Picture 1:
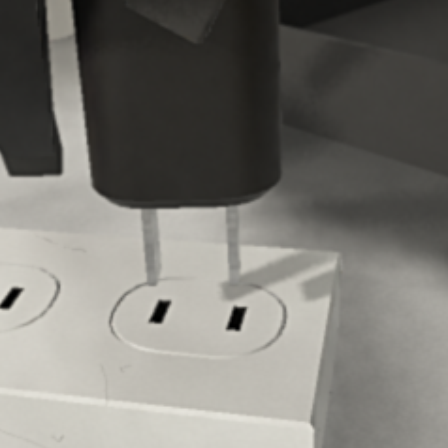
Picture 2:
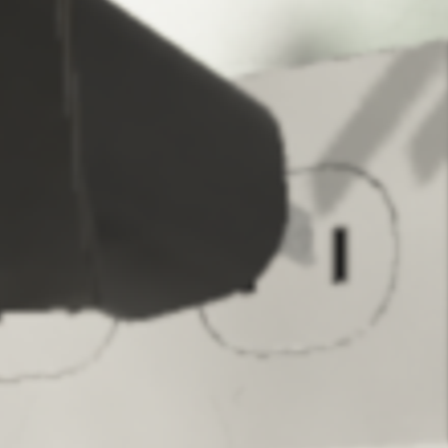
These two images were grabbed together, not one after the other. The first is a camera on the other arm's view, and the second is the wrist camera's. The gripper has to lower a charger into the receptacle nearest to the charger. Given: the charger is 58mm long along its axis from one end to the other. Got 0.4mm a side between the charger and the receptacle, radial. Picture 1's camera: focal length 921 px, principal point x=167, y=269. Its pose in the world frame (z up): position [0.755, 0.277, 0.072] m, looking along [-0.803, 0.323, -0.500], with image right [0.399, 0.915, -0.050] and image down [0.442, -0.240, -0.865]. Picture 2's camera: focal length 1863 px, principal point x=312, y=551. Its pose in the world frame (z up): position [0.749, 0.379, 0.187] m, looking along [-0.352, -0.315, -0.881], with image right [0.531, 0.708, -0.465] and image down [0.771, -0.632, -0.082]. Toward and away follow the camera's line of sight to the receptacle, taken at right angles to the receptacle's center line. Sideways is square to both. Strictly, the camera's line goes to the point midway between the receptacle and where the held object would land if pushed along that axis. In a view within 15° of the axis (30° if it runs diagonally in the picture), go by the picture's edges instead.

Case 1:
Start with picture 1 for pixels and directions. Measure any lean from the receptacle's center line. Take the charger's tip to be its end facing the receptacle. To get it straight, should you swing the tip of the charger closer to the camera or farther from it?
farther

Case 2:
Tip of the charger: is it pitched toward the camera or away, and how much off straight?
Toward, 5°

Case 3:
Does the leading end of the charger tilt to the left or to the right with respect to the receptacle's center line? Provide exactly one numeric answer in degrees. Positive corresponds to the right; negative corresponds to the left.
1

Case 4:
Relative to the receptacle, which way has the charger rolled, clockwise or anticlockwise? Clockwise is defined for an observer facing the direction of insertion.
anticlockwise

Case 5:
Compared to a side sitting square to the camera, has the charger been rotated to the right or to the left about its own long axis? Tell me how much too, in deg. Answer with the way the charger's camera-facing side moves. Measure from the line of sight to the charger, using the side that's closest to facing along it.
left, 7 degrees

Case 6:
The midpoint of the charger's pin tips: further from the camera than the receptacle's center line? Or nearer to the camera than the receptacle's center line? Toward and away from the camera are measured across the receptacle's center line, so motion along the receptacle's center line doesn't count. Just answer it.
nearer
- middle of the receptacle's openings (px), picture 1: x=198, y=314
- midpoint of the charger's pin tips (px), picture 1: x=194, y=278
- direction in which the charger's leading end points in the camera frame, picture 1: [0.07, 0.90, 0.42]
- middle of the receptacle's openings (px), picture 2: x=294, y=260
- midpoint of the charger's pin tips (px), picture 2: x=263, y=255
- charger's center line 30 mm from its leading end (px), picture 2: x=114, y=171
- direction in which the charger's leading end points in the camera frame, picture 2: [0.50, 0.16, 0.85]
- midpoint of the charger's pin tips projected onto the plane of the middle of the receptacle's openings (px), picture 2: x=293, y=268
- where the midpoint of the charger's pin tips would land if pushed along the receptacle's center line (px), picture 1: x=196, y=318

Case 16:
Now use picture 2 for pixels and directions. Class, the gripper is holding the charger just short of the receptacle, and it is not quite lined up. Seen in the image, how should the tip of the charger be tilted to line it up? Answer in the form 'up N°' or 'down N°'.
up 3°
